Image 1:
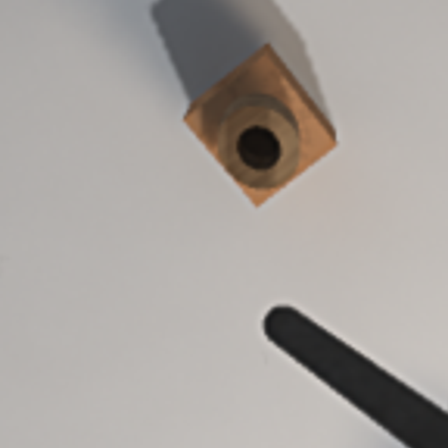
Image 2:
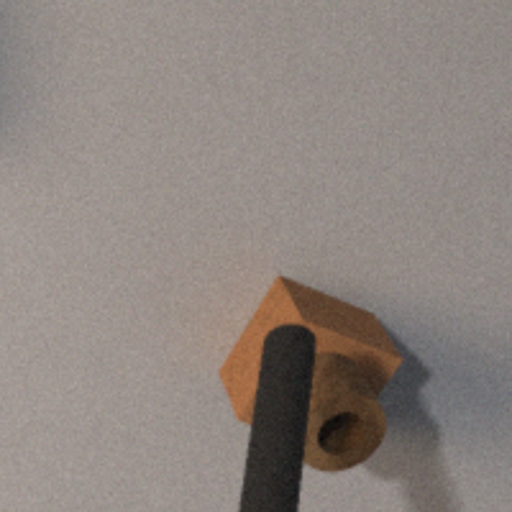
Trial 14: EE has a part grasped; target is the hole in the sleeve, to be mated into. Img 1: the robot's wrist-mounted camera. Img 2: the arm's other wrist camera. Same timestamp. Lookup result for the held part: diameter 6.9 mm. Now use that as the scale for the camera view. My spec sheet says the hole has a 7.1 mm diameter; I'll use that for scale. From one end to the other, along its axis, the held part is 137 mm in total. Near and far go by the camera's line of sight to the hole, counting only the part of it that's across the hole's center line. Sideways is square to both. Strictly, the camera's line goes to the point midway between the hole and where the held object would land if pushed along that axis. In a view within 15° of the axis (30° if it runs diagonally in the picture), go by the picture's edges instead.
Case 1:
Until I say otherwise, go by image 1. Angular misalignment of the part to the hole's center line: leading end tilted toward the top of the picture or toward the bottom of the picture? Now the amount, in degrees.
down, 2°

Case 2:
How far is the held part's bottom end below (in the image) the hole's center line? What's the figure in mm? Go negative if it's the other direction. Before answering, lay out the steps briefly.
Leading end at (283, 325), hole at (259, 148)
Gap along the axis ≈ 13.8 mm
Pushed straight in, it lands at (284, 300)
Its miss has a component of 154.1 px toward the bottom of the picture
Scale that way ≈ 5.98 px/mm
Offset = 154.1 / 5.98 = 25.8 mm
Final answer: 25.8

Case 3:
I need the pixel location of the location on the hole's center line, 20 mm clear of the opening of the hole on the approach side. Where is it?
(255, 173)

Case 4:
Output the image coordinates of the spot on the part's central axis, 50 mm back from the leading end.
(400, 410)

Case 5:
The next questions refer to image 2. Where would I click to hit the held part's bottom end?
(289, 344)

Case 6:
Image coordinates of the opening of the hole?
(341, 433)

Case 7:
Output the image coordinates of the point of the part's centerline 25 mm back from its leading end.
(273, 470)

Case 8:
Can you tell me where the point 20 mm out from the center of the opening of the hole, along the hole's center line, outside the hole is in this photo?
(376, 503)

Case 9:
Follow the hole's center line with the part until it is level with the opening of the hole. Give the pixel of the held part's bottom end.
(268, 302)

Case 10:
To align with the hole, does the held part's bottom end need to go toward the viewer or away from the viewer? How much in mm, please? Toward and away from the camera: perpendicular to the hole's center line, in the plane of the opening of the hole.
away, 25.8 mm
